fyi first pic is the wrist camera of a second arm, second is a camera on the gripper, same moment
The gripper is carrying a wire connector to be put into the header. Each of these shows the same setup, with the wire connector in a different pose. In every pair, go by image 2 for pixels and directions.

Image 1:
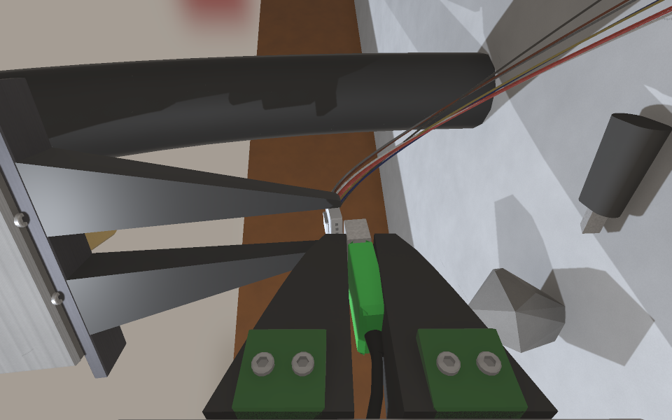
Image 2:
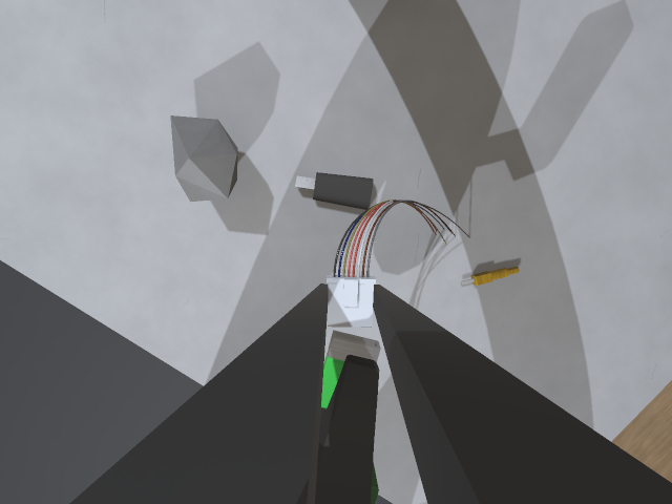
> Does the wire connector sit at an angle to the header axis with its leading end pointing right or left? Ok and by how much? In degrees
13.1° right
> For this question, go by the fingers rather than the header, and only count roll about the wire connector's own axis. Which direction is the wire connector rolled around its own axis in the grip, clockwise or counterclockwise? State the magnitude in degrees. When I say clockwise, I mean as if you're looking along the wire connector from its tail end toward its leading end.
0.0°
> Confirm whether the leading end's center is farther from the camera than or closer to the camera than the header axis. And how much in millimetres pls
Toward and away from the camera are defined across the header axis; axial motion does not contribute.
6.2 mm closer
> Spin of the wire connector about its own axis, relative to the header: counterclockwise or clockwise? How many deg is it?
0.0°

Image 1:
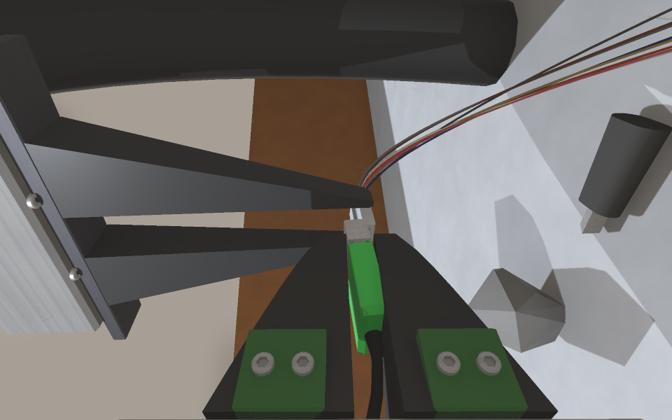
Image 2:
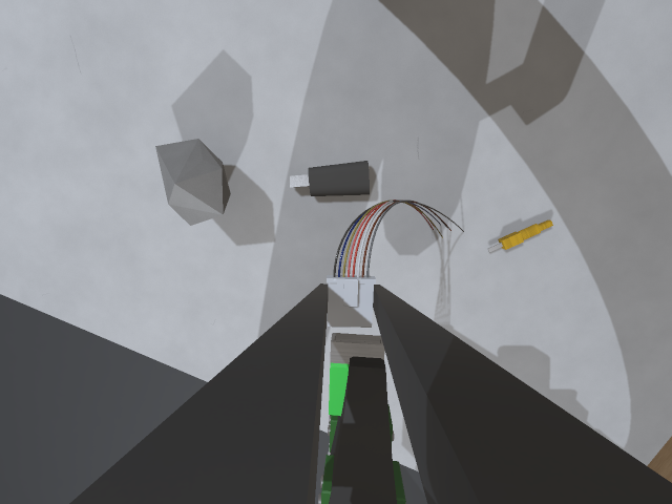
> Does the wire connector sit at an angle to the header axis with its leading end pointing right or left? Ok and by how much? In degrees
0.9° right
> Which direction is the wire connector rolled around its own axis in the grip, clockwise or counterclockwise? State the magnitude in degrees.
0.0°
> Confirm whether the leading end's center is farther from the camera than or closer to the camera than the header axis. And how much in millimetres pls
5.2 mm farther
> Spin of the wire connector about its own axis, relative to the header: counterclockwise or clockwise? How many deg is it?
4.0° counterclockwise
